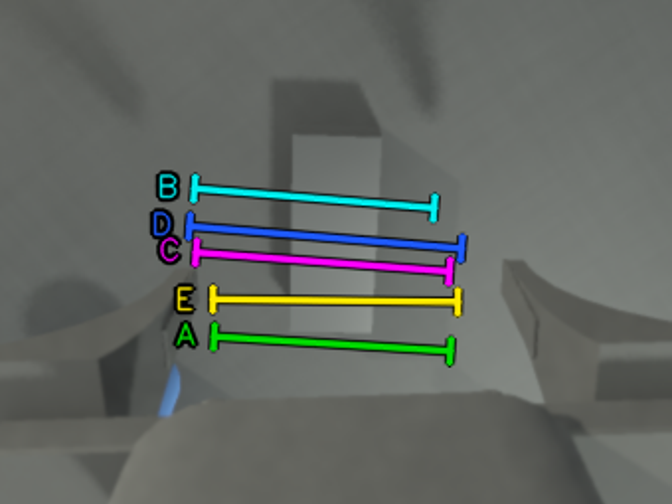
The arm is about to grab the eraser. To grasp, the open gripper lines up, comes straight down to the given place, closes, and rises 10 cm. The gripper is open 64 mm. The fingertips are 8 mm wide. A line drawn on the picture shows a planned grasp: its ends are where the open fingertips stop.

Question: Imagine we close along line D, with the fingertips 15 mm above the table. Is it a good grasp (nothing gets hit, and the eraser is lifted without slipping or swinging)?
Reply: No.
